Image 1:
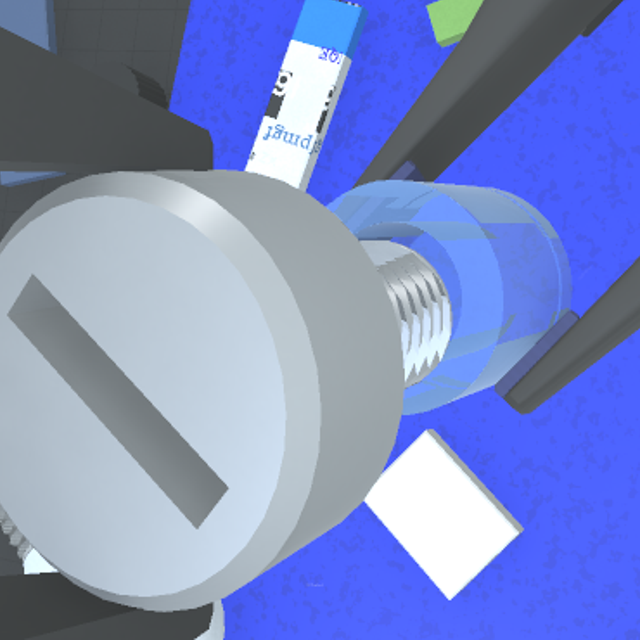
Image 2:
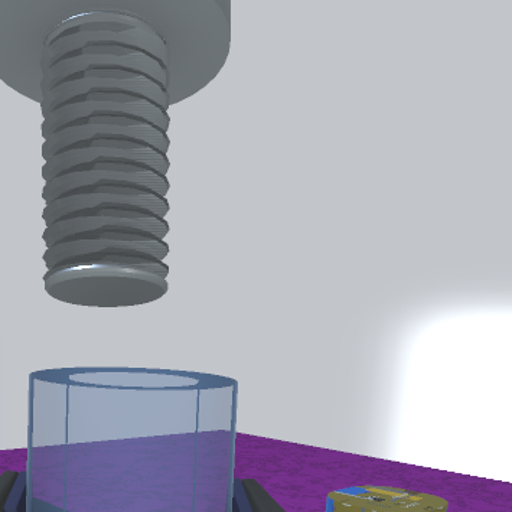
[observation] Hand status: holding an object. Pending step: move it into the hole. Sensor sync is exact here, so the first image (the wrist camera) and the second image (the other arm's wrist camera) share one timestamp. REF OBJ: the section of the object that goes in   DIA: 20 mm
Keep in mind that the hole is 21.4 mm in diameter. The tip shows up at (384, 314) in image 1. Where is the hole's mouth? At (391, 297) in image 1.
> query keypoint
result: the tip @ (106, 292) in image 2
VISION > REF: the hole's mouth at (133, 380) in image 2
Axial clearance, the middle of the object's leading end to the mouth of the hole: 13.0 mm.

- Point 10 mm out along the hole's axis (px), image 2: (135, 316)
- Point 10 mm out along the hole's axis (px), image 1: (359, 301)
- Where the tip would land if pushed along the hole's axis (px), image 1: (424, 307)

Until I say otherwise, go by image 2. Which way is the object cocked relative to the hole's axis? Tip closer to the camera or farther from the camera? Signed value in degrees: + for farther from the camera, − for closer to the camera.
-2

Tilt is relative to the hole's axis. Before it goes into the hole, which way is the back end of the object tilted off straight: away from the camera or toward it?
The back end is tilted 2° away from the camera.

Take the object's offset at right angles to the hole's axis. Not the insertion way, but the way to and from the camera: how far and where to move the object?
2 mm farther from the camera

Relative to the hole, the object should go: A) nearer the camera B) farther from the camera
B
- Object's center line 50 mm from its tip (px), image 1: (144, 387)
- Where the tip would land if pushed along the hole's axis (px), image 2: (103, 377)
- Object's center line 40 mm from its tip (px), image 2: (105, 26)

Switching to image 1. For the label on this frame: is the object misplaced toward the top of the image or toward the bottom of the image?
Bottom
